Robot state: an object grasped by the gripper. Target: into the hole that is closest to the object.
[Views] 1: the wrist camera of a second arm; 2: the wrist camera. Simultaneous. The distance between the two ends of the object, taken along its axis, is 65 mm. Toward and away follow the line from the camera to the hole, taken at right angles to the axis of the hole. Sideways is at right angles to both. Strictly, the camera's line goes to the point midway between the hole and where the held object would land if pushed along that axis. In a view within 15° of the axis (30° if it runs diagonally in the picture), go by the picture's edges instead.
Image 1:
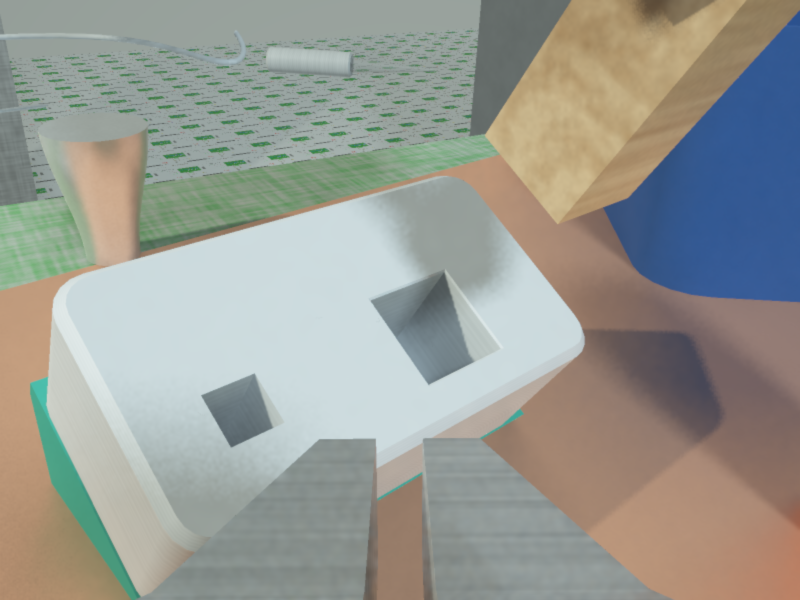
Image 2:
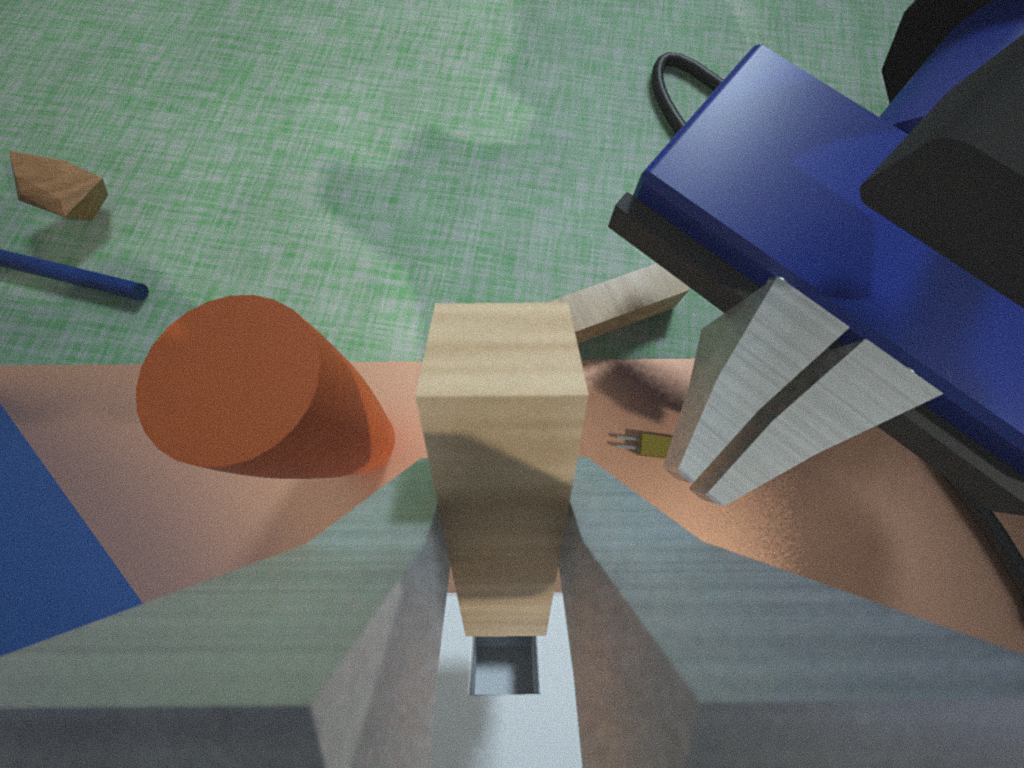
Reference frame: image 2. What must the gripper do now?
It's lined up and straight, so push it straight in.
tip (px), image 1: [557, 167]
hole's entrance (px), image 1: [437, 324]
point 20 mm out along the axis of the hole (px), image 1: [490, 256]
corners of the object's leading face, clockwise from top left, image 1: [484, 135], [558, 118], [627, 197], [557, 224]
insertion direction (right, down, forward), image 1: [-0.37, 0.56, 0.74]
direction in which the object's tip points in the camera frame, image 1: [-0.38, 0.56, 0.74]
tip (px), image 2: [505, 593]
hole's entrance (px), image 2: [503, 653]
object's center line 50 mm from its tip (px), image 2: [503, 438]
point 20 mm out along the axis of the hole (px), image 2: [503, 628]
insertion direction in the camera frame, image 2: [0.00, 0.74, 0.67]
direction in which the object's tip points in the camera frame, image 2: [0.01, 0.74, 0.67]
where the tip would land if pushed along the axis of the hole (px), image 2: [505, 653]
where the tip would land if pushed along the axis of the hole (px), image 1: [436, 325]
